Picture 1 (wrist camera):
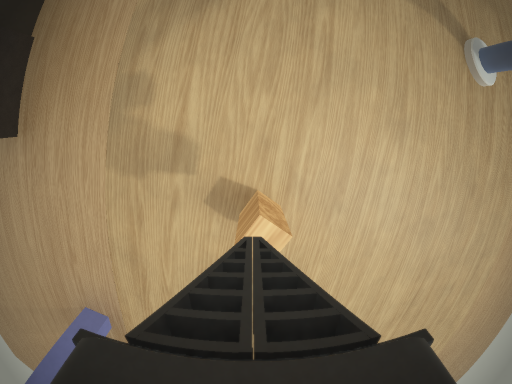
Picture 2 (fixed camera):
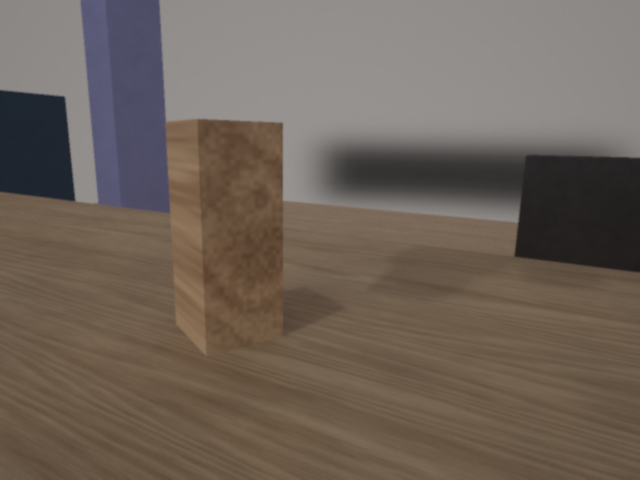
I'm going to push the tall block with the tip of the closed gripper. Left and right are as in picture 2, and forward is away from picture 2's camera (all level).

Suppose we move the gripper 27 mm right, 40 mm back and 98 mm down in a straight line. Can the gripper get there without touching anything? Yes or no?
Yes
